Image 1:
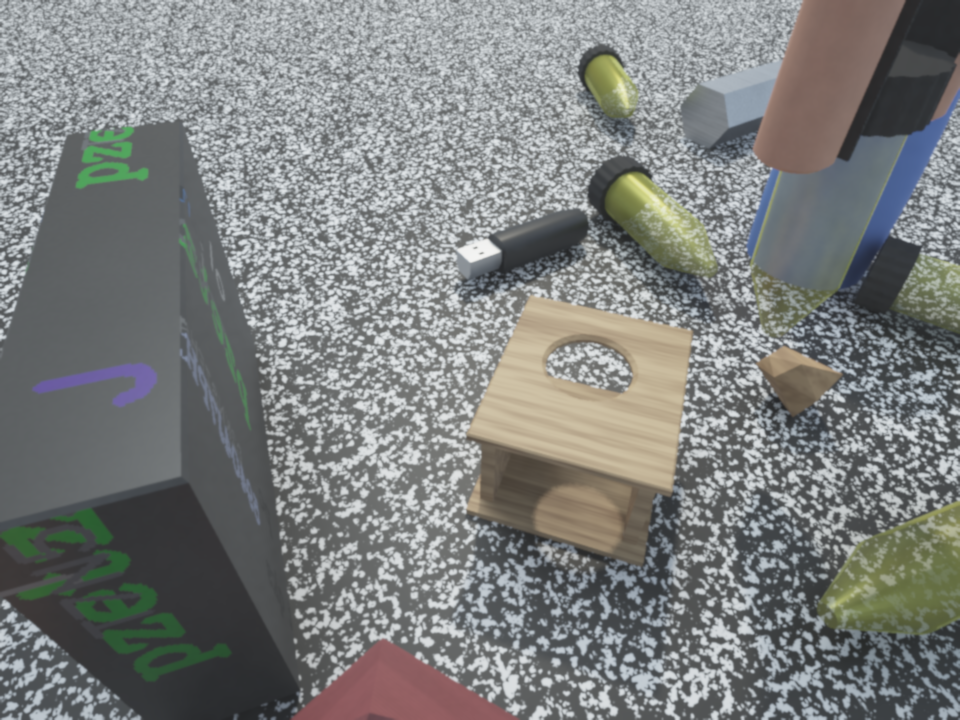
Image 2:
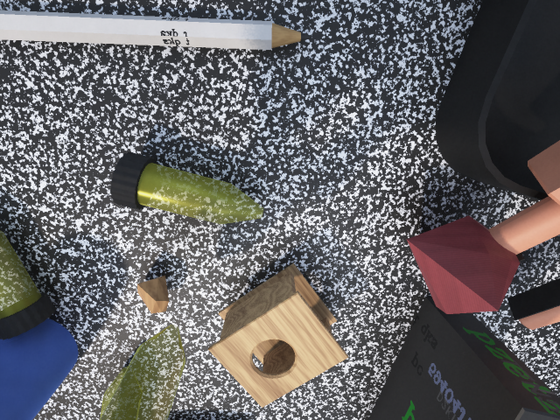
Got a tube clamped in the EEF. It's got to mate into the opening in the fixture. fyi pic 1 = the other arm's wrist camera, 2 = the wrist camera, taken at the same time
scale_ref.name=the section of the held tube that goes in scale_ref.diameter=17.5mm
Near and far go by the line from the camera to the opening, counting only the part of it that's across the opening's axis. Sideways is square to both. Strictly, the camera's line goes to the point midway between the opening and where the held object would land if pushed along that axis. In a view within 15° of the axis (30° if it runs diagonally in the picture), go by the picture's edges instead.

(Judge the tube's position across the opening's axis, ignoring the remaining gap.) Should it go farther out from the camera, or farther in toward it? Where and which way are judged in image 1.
Farther in toward the camera, 27 mm.

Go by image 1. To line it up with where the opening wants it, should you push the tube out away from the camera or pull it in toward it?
Pull in

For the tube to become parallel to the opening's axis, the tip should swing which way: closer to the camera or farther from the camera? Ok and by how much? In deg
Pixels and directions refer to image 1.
0°

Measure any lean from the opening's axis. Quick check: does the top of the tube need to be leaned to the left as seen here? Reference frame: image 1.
No.
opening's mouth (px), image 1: (589, 365)
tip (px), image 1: (772, 331)
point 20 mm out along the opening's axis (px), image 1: (604, 290)
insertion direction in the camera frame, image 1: [-0.02, 0.72, 0.69]
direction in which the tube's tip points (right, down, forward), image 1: [0.02, 0.74, 0.67]
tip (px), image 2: (173, 329)
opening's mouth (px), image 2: (273, 359)
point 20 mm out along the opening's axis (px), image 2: (273, 399)
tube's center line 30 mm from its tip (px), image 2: (145, 394)
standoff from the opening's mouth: 1 mm
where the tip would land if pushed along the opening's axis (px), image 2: (174, 327)
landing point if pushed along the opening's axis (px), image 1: (770, 335)
